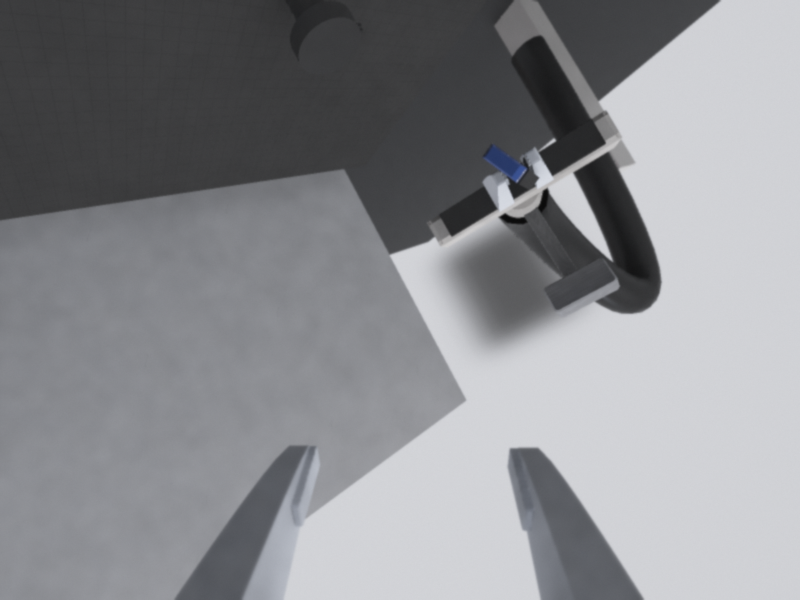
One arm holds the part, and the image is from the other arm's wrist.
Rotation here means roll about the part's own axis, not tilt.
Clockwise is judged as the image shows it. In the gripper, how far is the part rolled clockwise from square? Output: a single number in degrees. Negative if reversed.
-22
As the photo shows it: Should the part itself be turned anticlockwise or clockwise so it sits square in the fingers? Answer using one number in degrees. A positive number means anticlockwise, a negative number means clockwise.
-22
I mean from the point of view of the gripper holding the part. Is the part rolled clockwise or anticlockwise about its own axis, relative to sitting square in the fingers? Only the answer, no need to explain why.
Clockwise
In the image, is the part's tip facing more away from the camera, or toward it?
Toward
